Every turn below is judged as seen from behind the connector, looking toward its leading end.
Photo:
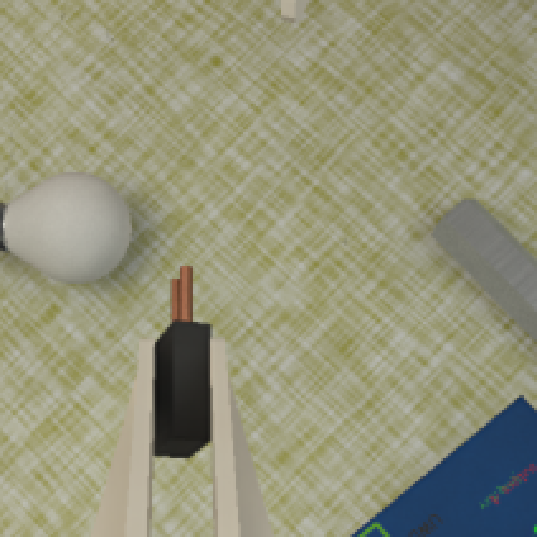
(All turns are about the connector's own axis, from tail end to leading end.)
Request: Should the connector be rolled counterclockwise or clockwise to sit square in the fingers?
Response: Counterclockwise
